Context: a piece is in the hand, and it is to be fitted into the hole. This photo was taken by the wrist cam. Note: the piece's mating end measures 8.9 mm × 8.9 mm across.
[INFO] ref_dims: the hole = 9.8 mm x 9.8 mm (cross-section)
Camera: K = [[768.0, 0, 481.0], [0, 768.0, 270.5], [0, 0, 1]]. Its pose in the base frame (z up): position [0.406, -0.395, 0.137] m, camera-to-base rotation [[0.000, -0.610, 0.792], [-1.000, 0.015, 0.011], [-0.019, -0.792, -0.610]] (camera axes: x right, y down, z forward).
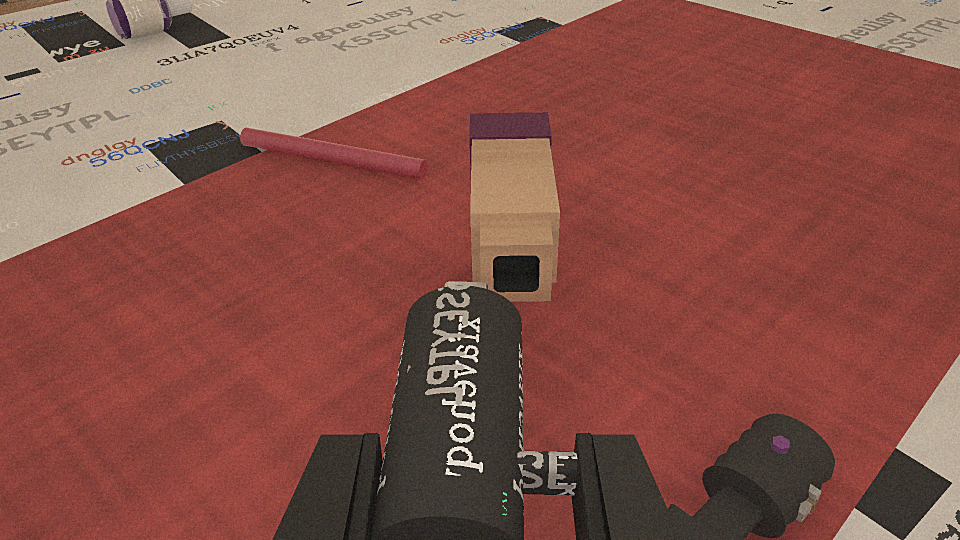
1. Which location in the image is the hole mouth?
(516, 274)
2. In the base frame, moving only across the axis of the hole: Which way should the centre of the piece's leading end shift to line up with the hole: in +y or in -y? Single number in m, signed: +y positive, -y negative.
-0.0105
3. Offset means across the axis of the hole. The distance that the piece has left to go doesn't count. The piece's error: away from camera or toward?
Away from the camera.
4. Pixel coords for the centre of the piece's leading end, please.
(466, 297)
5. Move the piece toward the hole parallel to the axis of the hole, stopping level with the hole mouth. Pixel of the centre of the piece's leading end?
(466, 278)
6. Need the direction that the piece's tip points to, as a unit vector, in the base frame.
[1.00, -0.04, 0.00]
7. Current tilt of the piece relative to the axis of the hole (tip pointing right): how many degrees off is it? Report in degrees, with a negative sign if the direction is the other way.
2
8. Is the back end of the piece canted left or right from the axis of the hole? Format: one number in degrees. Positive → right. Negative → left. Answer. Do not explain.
-2
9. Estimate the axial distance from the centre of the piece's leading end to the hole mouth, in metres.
0.0063 m
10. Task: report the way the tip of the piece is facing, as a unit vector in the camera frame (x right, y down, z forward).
[0.04, -0.61, 0.79]
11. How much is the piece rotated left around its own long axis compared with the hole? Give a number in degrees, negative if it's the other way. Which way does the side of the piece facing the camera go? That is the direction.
-1
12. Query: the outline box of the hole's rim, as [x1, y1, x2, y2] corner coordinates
[492, 255, 540, 292]
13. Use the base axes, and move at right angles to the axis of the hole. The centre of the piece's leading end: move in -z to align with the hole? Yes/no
No
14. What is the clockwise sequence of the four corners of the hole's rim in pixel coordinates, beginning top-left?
(492, 255), (540, 255), (538, 291), (493, 292)
